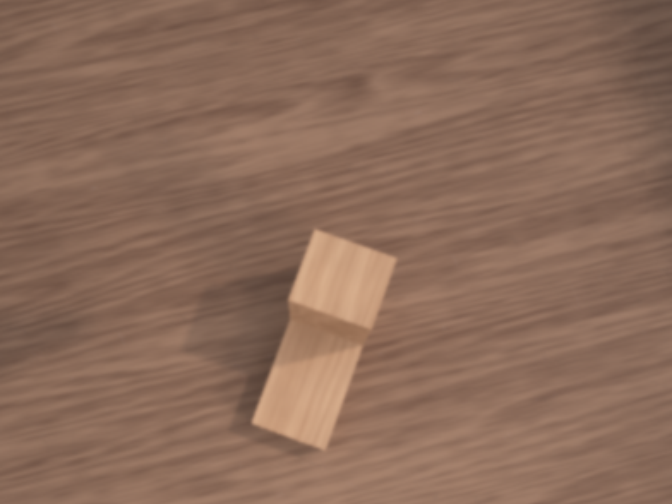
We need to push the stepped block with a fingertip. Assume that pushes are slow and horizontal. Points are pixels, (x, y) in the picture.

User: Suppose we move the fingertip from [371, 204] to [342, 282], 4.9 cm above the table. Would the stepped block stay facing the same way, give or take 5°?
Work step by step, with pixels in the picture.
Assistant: In the picture, it goes mostly down.
The center of mass is at [330, 320]. Projected to the push's height, it's at [332, 310].
The push's line passes through the center of mass.
Pushing down, through the center of mass, slides it with almost no turn.
Answer: Yes
